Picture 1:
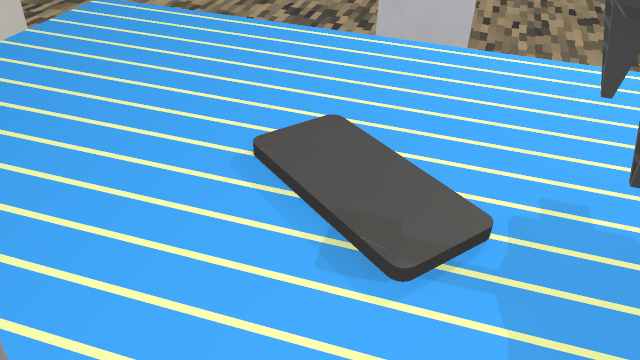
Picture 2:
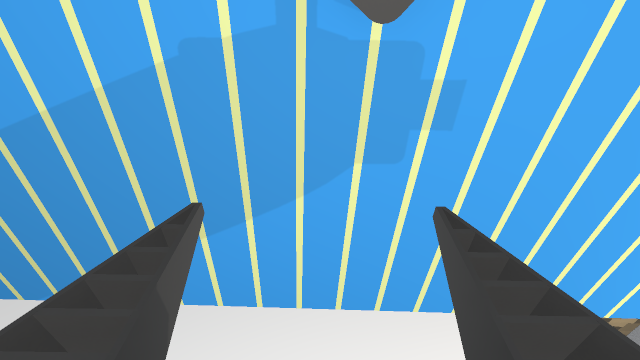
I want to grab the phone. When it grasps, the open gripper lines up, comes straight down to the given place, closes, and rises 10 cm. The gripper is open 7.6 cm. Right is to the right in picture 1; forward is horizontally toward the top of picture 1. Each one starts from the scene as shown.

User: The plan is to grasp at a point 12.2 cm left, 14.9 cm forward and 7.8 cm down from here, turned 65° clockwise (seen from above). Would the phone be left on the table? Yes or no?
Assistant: Yes

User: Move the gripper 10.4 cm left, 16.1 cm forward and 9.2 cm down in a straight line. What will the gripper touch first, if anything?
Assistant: The phone

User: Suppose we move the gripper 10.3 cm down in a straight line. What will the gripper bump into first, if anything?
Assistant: The table
